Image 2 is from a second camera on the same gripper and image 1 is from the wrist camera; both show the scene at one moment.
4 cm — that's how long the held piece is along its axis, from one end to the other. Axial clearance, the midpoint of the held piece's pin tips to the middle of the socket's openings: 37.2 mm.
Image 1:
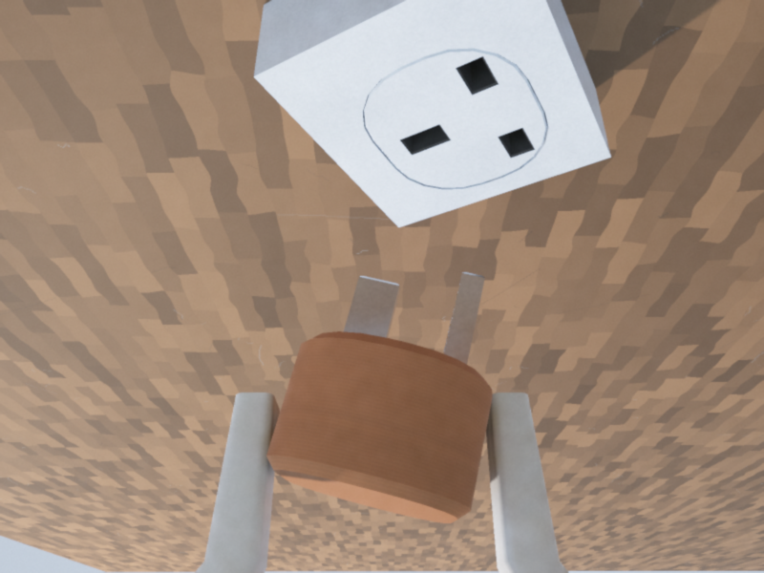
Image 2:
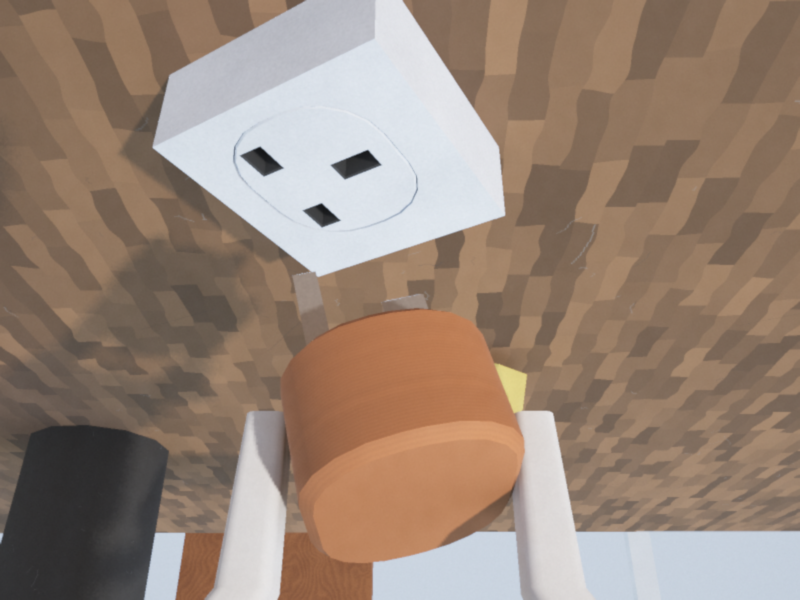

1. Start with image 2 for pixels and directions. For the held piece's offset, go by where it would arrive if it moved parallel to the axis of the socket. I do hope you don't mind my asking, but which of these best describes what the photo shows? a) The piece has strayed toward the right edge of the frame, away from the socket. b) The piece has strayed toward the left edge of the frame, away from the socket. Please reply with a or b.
a
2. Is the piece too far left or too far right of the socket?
right
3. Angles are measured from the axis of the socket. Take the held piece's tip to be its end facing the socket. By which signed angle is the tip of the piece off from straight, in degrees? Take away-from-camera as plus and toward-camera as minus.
+9.7°
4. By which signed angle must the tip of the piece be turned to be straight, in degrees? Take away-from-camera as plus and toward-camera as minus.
-9.7°
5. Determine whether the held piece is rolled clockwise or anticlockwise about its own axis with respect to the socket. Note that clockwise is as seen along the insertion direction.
clockwise
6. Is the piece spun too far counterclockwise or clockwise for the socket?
Clockwise
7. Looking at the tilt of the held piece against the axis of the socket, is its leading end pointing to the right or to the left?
left
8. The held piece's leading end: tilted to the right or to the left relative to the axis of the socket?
left
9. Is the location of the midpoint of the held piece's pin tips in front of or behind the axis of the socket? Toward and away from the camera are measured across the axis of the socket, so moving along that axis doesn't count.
in front
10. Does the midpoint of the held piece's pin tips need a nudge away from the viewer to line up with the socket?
yes
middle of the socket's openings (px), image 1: (456, 128)
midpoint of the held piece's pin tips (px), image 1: (417, 291)
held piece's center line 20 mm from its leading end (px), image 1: (393, 389)
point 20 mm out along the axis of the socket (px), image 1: (462, 202)
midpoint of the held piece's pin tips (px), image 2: (363, 310)
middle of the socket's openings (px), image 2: (327, 176)
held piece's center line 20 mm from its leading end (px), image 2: (387, 400)
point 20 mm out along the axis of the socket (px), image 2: (322, 251)
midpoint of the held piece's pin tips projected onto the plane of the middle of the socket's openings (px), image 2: (367, 159)
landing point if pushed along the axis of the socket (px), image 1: (413, 145)
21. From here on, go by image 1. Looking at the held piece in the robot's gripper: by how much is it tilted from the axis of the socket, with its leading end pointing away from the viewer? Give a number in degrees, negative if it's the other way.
-6.8
